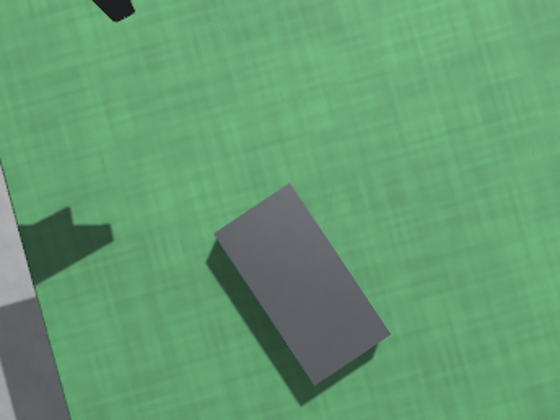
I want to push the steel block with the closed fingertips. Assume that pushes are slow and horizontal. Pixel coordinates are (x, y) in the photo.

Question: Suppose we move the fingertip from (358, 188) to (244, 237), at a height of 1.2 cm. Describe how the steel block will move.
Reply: It slides, and turns counterclockwise by about 35° (seen from above).
